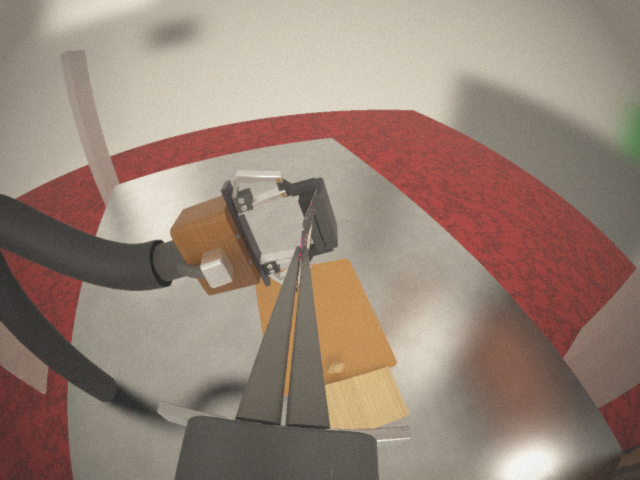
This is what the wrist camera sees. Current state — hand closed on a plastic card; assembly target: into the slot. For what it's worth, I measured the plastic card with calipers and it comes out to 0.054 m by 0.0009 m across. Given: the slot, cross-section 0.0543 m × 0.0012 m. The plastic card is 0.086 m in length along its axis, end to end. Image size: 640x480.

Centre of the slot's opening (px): [317, 226]
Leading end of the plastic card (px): [313, 216]
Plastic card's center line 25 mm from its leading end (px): [310, 226]
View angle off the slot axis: 33°
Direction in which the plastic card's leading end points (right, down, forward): [0.09, -0.43, 0.90]
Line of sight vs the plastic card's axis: 20°
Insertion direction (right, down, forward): [0.03, -0.60, 0.80]
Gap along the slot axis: 5.4 mm
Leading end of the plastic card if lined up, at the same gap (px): [317, 229]
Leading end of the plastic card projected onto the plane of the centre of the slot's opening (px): [313, 213]

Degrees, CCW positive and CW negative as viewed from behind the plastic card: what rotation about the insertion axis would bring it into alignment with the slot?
23°

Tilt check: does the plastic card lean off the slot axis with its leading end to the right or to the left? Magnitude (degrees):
4° right

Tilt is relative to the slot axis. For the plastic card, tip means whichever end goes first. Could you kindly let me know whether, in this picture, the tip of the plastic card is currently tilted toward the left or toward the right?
The tip is tilted toward the right.

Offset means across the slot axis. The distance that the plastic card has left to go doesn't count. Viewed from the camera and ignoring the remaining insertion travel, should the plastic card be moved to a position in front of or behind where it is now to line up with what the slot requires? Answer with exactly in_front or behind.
behind

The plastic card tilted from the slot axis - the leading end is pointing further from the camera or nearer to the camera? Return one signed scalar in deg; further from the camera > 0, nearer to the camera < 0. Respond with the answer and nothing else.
12

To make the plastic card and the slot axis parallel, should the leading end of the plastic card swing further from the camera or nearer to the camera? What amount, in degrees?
12° nearer
